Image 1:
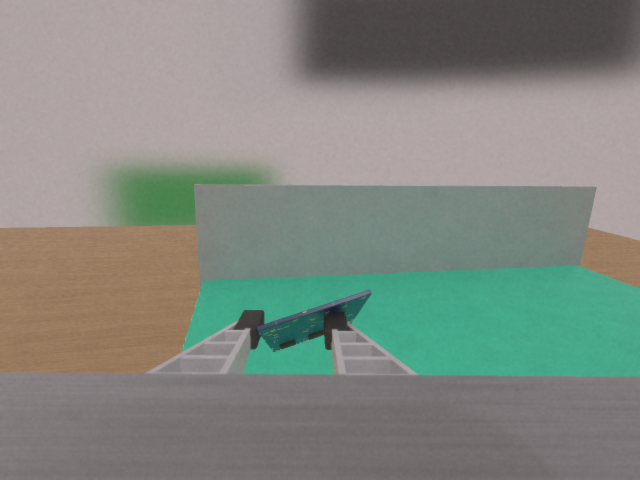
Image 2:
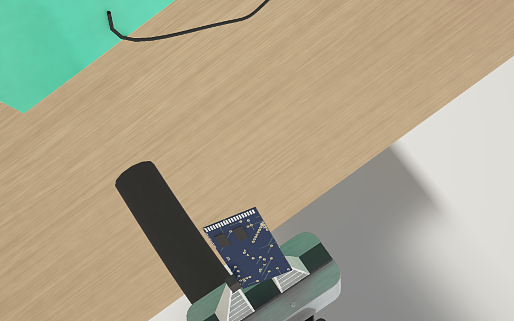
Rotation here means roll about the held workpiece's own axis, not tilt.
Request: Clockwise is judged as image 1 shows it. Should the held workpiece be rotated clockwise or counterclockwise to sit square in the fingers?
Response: Clockwise
